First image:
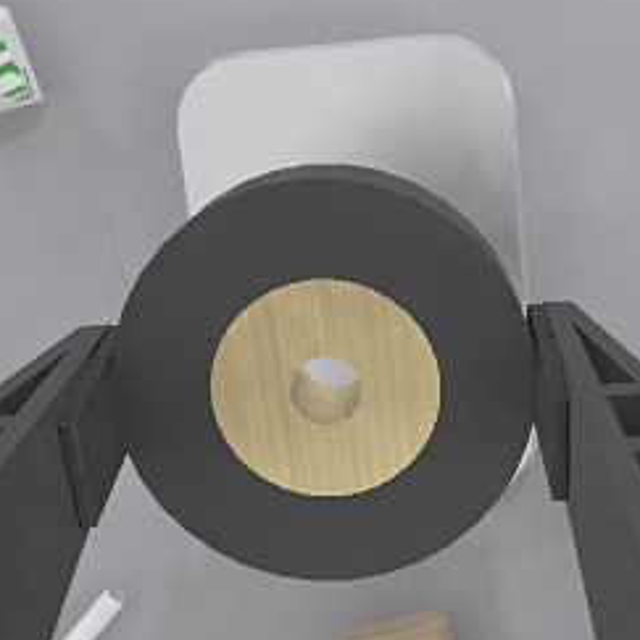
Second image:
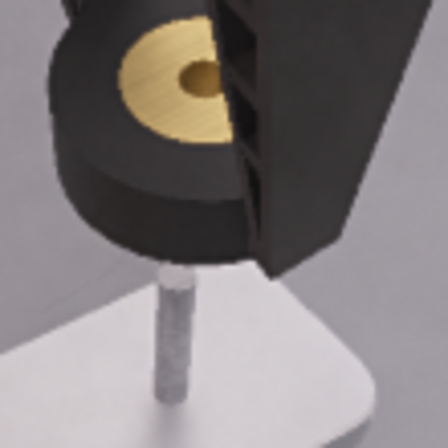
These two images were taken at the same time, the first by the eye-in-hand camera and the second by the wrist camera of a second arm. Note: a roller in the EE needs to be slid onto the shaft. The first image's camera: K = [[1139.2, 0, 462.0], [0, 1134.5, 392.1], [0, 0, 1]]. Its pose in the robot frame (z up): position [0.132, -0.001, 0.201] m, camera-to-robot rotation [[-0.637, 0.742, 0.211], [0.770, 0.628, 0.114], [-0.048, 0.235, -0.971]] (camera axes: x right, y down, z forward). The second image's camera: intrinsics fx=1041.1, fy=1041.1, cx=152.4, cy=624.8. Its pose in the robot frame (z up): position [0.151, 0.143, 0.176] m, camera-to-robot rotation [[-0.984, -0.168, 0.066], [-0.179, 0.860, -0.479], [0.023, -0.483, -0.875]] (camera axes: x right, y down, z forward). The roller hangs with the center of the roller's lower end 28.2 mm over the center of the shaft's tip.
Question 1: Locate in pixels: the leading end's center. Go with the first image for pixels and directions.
(333, 355)
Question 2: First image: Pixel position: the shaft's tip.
(332, 316)
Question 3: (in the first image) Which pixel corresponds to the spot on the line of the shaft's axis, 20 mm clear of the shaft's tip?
(307, 342)
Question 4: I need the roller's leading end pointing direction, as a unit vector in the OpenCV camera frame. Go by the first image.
[-0.05, -0.31, 0.95]
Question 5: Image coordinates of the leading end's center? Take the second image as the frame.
(200, 154)
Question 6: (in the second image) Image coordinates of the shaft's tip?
(177, 275)
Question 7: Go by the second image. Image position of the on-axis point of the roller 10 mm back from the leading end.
(203, 101)
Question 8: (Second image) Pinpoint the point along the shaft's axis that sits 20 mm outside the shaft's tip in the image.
(182, 181)
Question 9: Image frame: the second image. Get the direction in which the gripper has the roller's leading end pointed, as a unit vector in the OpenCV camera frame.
[0.00, 0.37, 0.93]
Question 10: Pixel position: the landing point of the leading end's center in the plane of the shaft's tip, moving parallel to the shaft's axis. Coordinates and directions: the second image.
(190, 291)
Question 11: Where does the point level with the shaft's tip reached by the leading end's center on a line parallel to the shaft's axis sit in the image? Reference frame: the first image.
(364, 315)
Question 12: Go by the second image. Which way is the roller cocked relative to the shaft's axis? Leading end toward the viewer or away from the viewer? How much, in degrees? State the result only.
7° away
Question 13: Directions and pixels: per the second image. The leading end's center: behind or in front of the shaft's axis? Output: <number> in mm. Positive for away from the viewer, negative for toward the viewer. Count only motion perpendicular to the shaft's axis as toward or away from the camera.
-4
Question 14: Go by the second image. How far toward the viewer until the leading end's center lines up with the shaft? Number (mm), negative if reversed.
-4
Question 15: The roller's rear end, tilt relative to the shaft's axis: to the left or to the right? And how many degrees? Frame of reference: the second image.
1° left
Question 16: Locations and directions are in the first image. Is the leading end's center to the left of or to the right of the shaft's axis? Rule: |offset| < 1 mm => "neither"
right
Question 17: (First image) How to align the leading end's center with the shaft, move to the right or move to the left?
left
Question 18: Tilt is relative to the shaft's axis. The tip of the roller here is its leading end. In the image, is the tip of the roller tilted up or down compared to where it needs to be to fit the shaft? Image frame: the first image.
up
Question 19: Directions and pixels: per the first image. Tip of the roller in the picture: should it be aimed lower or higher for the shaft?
lower
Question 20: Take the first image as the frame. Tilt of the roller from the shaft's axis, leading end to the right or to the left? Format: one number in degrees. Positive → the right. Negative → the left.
-6
